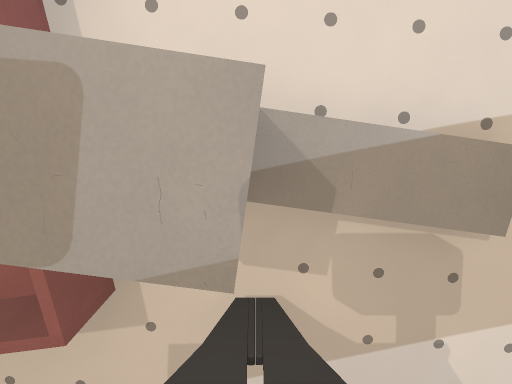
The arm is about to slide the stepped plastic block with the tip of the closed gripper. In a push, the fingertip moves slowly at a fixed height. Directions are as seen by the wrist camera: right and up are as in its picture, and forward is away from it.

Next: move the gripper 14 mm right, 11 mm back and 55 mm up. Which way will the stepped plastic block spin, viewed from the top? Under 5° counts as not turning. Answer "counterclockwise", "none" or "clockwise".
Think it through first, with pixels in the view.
The push goes from (255, 301) to (293, 157).
In the view, it goes mostly up.
The center of mass is at (273, 161). Projected to the push's height, it's at (270, 156).
The push's line passes right of the center of mass.
Pushing up, right of the center of mass, turns it counterclockwise.
Answer: counterclockwise

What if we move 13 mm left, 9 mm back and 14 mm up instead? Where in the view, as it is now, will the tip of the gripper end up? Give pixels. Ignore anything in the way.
(219, 272)

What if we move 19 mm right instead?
(304, 301)

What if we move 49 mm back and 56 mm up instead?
(254, 131)

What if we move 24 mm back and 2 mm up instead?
(254, 324)
